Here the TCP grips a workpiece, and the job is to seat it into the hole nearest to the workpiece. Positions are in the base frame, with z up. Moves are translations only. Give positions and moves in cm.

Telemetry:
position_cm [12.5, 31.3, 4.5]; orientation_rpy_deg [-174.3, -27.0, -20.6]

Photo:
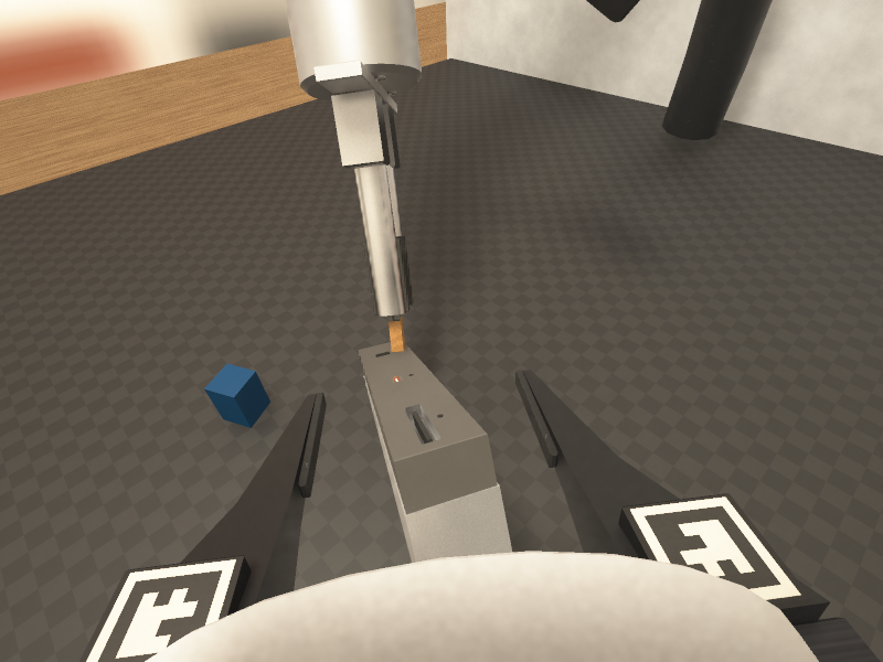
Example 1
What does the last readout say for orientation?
[-174.3, -27.0, -20.6]
